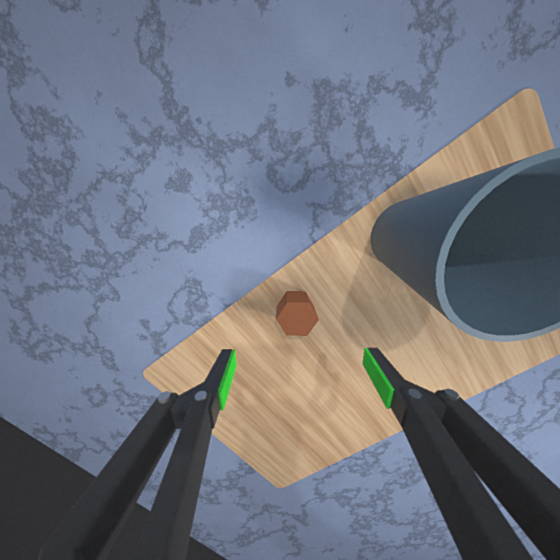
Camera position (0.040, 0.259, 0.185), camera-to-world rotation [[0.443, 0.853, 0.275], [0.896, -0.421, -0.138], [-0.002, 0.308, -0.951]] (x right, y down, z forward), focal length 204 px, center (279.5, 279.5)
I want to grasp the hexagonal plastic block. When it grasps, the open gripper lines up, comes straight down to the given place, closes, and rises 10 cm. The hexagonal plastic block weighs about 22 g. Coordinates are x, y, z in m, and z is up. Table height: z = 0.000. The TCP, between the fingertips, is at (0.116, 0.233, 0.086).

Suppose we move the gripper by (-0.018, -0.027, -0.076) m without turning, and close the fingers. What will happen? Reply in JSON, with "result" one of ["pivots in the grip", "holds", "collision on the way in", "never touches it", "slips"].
{"result": "collision on the way in"}

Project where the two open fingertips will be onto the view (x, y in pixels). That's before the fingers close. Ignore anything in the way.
(218, 298) and (297, 297)

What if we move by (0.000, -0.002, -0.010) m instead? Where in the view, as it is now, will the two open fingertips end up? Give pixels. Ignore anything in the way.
(236, 347) and (354, 346)

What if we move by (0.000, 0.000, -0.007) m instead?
(238, 349) and (358, 348)

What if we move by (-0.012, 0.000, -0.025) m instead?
(235, 319) and (343, 318)

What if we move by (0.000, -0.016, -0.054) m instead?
(233, 321) and (320, 320)

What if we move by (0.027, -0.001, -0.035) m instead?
(262, 353) and (356, 352)

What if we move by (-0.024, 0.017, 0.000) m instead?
(242, 312) and (379, 311)

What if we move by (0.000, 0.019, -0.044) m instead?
(268, 310) and (364, 309)
